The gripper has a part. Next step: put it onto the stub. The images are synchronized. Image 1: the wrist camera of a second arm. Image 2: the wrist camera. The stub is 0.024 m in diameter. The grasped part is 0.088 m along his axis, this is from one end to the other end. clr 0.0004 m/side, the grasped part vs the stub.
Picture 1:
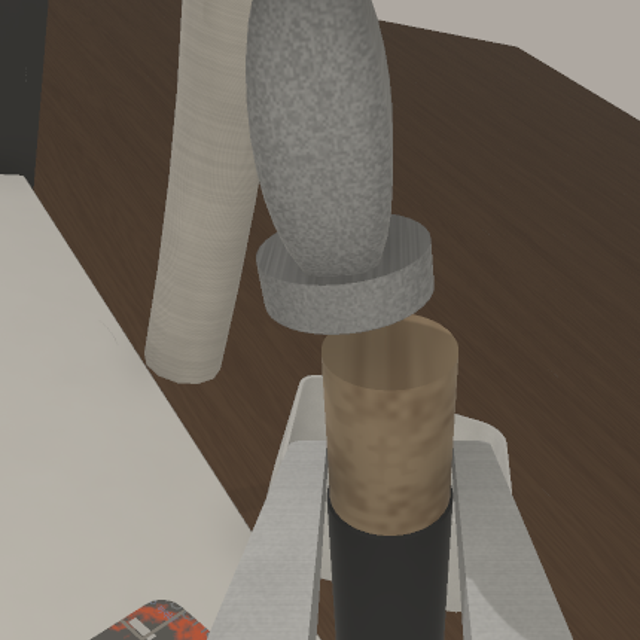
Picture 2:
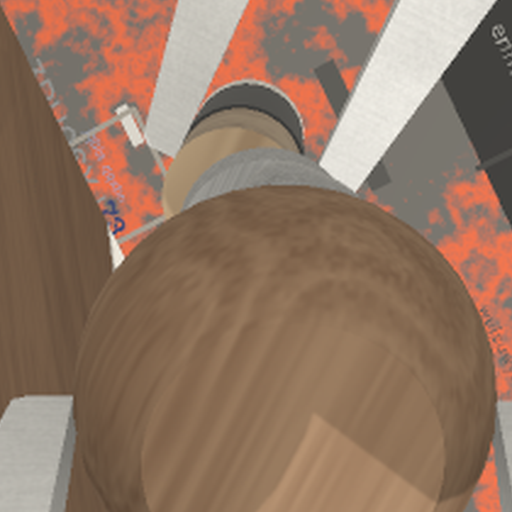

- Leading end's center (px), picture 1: (349, 293)
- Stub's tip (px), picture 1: (389, 348)
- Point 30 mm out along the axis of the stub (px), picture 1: (389, 186)
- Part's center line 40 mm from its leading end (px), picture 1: (315, 38)
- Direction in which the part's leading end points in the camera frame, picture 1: [0.09, 0.81, 0.58]
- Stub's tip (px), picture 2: (233, 199)
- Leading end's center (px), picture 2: (265, 232)
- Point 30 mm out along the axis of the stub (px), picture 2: (225, 230)
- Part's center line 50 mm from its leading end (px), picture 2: (278, 341)
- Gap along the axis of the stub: 10.6 mm
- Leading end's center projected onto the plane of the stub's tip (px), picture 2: (266, 221)
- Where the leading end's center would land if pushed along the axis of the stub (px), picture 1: (351, 345)
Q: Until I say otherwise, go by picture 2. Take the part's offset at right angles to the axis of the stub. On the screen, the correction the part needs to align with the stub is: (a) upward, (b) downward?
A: (a) upward
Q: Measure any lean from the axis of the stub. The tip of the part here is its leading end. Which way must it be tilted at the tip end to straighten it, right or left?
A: right
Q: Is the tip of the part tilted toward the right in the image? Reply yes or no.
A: no
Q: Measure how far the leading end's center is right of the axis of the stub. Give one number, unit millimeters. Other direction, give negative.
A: 5.7
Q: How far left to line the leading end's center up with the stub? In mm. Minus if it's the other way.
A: 5.7
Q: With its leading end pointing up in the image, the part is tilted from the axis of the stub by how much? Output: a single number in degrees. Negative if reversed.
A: 6
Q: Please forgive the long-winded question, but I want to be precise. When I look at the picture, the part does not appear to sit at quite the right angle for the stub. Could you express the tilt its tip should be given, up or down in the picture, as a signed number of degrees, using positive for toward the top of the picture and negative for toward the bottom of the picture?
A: -6°
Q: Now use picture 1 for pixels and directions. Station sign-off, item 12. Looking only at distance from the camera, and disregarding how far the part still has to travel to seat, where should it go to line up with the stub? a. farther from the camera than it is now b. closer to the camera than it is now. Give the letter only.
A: b
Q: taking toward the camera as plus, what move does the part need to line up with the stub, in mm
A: +1.1 mm
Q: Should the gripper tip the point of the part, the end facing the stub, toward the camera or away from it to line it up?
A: Away from it
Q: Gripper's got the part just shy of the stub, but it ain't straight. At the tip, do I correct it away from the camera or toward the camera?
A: Away
